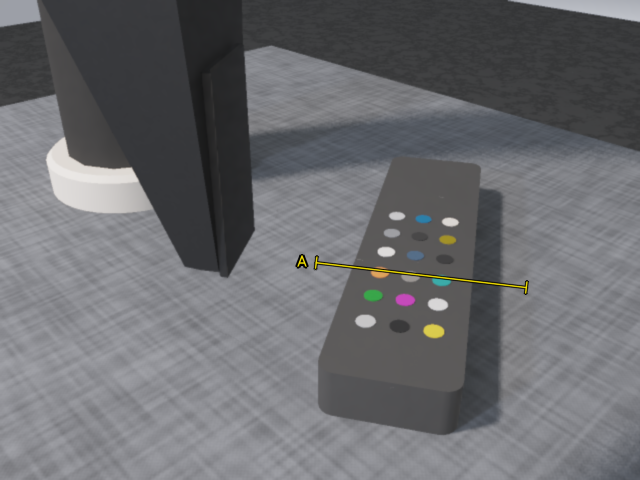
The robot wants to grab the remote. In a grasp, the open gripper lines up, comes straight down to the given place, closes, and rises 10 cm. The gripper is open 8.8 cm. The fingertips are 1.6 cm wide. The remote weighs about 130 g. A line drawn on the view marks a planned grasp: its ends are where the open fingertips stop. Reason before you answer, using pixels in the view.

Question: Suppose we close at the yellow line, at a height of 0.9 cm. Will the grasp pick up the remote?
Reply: Open fingertips: (316, 262) and (526, 287)
Way in: clear.
The fingers overlap it by 1.1 cm from their tips.
Width at the pads: 4.6 cm
Once gripped, the pads press on it head-on.
Weight: about 130 g
Center of mass: (416, 260), 1.0 cm horizontally from the middle of where it's gripped
The pads can hold that.
Answer: Yes
